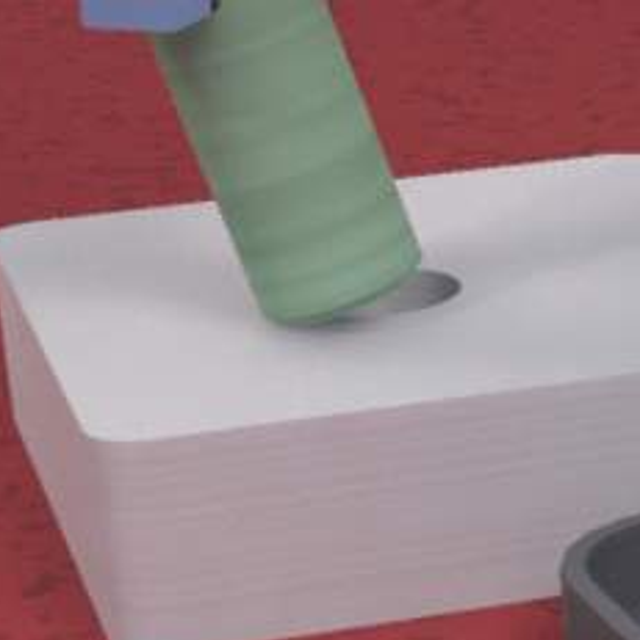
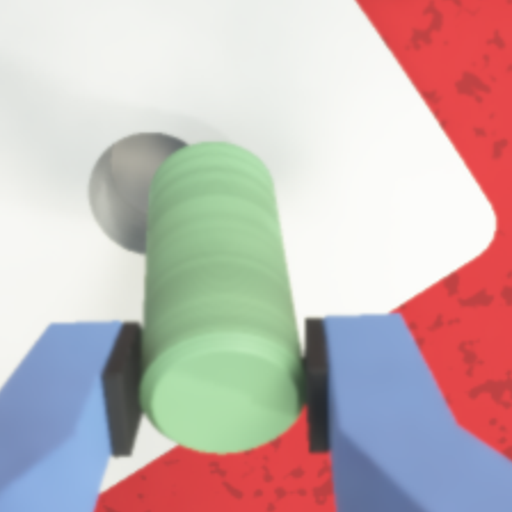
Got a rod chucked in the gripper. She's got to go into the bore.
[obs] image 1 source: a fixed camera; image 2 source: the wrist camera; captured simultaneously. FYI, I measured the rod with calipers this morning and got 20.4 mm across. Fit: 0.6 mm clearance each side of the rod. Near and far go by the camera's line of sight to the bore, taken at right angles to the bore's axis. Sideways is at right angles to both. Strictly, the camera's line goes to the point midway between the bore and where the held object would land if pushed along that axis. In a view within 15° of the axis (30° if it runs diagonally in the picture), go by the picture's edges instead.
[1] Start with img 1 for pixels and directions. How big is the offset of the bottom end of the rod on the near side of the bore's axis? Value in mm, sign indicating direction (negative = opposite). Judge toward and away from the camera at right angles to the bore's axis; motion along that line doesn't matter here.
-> +9.9
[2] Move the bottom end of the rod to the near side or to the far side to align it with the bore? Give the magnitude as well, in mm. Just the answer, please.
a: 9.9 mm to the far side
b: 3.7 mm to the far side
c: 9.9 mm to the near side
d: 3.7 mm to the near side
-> a
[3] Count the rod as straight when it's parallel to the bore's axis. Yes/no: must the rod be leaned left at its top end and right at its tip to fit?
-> no
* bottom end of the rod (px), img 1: (346, 295)
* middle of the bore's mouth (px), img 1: (373, 291)
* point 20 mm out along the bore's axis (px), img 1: (359, 129)
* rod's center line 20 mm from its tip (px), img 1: (283, 137)
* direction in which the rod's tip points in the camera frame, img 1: [0.32, 0.86, 0.40]
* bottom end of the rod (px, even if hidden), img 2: (211, 192)
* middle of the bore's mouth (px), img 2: (151, 195)
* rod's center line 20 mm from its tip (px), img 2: (215, 264)
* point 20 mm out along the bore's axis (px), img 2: (132, 233)
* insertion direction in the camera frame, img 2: [-0.02, -0.44, 0.90]
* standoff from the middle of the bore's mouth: 2.6 mm
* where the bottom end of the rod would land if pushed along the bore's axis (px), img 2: (212, 187)
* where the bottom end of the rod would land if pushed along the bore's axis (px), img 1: (348, 316)
